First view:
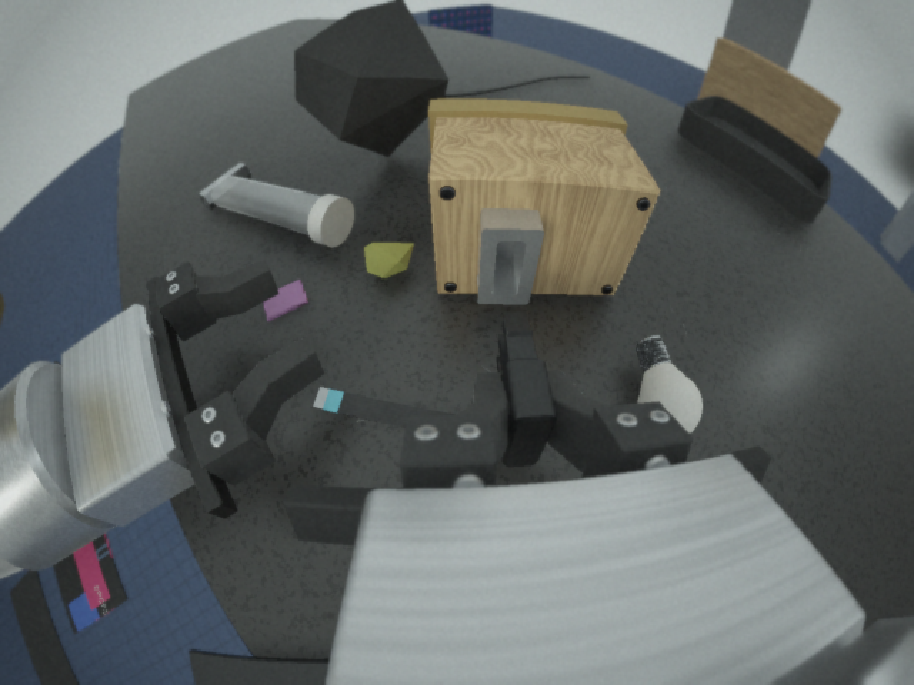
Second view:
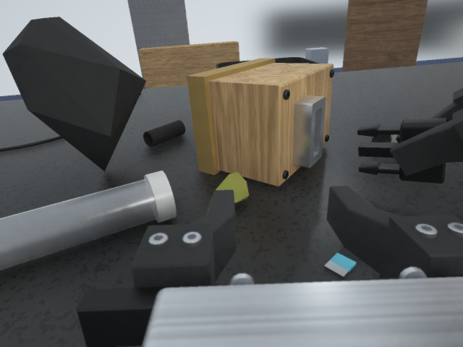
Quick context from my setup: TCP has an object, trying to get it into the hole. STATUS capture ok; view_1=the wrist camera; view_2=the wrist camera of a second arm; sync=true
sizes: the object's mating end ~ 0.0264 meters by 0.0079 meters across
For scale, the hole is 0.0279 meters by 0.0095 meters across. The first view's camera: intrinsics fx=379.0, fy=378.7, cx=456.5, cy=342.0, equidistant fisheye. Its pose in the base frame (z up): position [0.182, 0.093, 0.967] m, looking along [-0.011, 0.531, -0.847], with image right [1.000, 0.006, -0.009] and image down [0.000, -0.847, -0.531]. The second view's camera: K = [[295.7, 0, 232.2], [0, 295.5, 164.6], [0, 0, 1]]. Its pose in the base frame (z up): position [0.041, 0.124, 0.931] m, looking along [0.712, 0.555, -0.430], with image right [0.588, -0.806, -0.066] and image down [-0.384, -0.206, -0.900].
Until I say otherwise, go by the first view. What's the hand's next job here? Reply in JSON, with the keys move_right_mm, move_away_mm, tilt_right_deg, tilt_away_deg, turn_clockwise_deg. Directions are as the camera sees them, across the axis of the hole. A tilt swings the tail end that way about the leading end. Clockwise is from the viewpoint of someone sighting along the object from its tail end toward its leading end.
{"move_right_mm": 1.2, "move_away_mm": -5.4, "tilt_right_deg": -4, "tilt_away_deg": 8, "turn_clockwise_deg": 0}
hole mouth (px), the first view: (508, 270)
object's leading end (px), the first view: (510, 337)
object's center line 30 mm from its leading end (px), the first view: (523, 420)
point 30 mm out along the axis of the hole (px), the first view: (515, 344)
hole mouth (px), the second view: (317, 132)
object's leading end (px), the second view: (359, 149)
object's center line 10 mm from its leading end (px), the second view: (380, 149)
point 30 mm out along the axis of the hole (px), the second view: (373, 141)
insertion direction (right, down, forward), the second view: [-0.81, -0.21, 0.55]
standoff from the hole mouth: 24 mm
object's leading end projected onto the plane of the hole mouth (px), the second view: (316, 141)
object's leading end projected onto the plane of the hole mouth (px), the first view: (505, 281)
